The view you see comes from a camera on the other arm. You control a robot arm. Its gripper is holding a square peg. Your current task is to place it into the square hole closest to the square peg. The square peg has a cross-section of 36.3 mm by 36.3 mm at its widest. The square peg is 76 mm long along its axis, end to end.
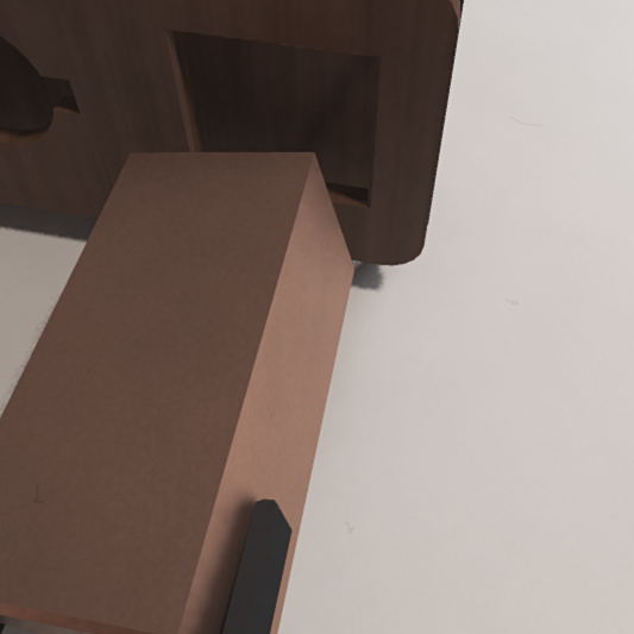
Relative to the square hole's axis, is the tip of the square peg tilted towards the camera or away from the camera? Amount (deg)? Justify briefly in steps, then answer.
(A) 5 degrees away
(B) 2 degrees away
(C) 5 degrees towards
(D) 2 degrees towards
Tip at (250, 209)
50 mm back along its center line: (168, 456)
If it were straight, that would be at (161, 445)
The difference has a component of 9.2 px away from the camera
At about 2.32 px/mm, that's 9.2 / 2.32 = 4.0 mm
Its back end leans asin(4.0 / 50) = 5° that way, so its tip points towards the camera
So: C
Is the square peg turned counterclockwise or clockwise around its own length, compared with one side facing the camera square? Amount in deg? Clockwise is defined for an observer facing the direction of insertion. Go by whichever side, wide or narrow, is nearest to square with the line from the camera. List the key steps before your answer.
Across its tip, its midline runs from (175, 208) to (331, 211)
Square to the camera, that would run from (168, 182) to (330, 236)
So it's rolled about 29° counterclockwise
So: 29 degrees counterclockwise
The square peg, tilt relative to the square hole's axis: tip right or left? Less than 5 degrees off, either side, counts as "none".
none
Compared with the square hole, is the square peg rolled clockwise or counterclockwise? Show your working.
Across its tip, its midline runs from (175, 208) to (331, 211)
Matched to the square hole, that would run from (170, 197) to (333, 222)
So it's rolled about 12° counterclockwise
So: counterclockwise
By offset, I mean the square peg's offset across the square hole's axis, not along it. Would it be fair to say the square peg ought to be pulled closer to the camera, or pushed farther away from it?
pulled
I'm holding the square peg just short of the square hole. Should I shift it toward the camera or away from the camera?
I should shift it toward the camera.
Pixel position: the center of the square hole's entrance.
(276, 126)
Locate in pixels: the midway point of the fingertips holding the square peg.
(152, 498)
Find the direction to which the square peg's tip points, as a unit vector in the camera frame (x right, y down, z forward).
[0.19, -0.78, 0.59]
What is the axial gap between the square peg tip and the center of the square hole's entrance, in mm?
21.6
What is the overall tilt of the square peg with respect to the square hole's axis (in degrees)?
5
